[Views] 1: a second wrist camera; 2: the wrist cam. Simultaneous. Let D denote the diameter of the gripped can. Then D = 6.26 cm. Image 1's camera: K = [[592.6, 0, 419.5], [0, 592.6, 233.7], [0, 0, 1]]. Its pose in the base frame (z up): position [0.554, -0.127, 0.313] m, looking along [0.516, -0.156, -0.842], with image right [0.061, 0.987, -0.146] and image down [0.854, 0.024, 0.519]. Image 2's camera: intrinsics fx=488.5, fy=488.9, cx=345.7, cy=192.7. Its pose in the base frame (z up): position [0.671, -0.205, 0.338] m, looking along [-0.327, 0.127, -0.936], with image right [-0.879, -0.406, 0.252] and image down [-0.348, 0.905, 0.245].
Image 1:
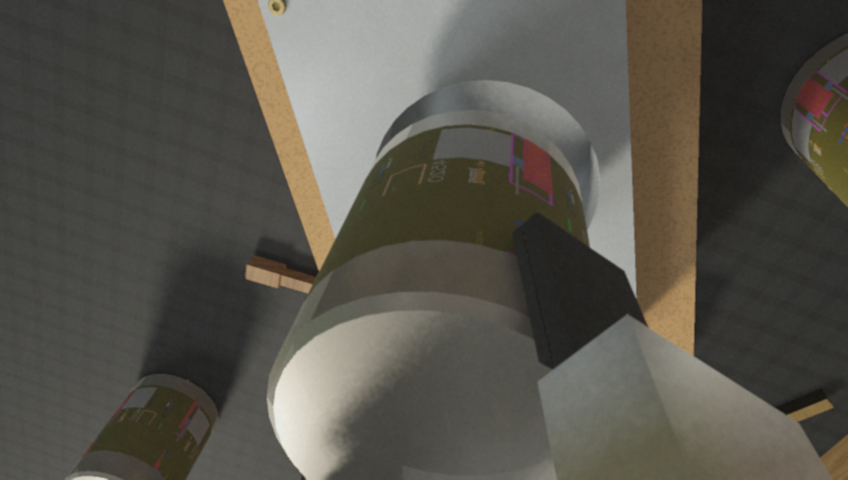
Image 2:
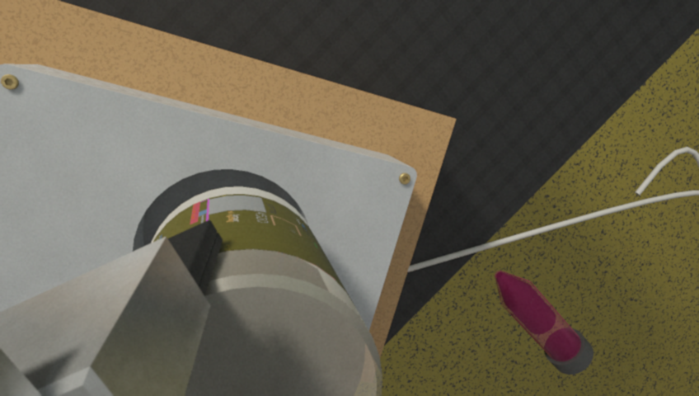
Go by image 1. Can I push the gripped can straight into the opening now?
Yes. It's lined up and straight, so slide it straight in.
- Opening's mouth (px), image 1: (483, 191)
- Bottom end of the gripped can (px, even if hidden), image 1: (470, 210)
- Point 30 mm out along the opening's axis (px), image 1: (477, 242)
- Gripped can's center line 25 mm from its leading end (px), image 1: (463, 258)
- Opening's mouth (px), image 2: (226, 254)
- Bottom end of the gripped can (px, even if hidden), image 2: (236, 266)
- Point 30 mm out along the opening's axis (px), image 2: (228, 285)
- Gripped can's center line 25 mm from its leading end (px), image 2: (238, 295)
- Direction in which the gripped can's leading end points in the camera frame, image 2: [-0.25, -0.24, 0.94]
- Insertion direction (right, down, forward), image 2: [-0.25, -0.24, 0.94]
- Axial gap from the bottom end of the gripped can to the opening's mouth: 17 mm
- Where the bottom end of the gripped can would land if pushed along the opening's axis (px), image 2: (234, 250)
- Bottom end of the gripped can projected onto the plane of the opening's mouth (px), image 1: (474, 185)

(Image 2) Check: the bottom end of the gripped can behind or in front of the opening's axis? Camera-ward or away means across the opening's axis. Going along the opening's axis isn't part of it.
In front

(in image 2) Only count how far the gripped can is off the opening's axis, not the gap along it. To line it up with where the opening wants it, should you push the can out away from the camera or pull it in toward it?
Push out
